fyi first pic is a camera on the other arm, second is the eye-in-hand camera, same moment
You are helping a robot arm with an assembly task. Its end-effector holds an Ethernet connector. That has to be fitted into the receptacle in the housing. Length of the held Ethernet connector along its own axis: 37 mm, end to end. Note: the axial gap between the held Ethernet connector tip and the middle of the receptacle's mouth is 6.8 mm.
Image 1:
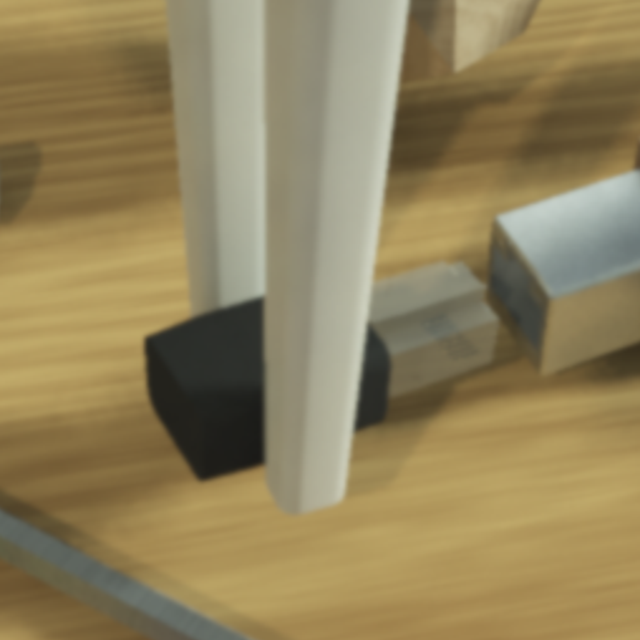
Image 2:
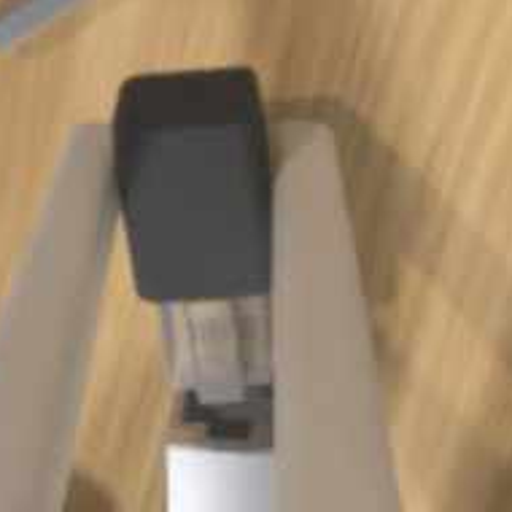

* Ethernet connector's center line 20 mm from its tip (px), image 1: (316, 361)
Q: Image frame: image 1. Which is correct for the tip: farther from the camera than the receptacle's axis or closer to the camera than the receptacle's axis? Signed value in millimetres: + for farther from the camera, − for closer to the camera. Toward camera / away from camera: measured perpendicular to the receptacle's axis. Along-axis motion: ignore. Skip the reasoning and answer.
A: -2
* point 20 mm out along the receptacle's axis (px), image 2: (232, 259)
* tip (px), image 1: (468, 310)
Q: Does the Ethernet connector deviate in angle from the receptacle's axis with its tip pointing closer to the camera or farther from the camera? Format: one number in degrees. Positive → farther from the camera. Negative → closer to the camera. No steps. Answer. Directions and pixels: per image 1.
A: 9
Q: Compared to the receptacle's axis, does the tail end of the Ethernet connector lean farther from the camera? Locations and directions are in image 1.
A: no
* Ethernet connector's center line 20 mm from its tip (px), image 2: (204, 229)
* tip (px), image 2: (223, 365)
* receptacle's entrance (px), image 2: (232, 403)
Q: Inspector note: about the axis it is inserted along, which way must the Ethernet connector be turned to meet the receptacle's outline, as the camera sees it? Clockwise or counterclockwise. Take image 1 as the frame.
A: clockwise
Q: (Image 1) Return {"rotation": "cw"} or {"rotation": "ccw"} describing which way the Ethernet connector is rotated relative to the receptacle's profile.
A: {"rotation": "ccw"}
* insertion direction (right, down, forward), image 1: [0.92, -0.33, 0.23]
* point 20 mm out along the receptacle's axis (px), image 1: (362, 350)
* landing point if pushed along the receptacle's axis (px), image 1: (520, 292)
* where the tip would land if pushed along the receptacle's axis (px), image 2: (223, 413)
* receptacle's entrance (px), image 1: (516, 297)
